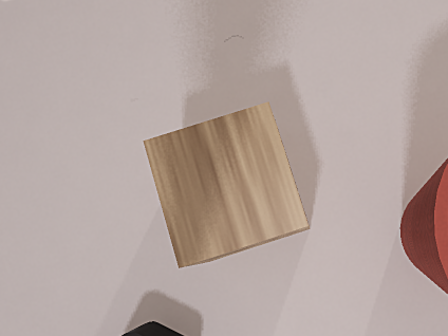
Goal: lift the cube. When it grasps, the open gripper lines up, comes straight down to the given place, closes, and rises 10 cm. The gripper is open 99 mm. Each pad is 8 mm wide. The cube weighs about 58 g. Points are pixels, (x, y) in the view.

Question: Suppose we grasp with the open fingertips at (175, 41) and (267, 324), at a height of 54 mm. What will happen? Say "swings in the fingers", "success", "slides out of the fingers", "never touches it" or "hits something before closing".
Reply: never touches it
